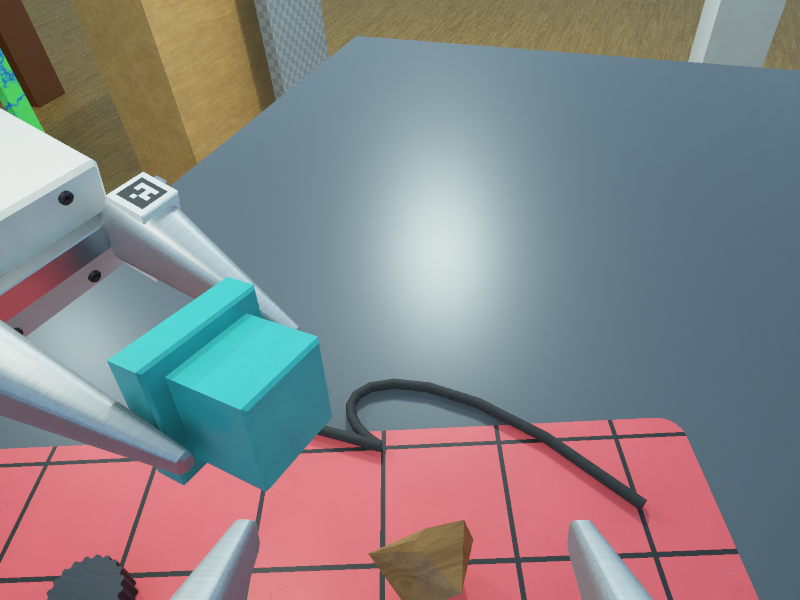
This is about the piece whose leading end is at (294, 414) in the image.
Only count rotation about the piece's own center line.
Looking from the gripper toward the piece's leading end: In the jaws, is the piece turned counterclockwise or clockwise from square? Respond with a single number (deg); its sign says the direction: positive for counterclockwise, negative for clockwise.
8
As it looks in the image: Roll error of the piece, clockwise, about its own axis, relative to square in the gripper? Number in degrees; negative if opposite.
8
